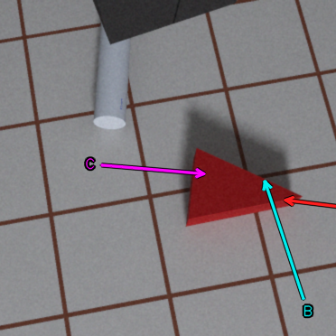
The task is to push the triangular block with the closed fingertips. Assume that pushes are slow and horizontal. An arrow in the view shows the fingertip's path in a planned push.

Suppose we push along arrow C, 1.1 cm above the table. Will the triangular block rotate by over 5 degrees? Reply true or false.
true
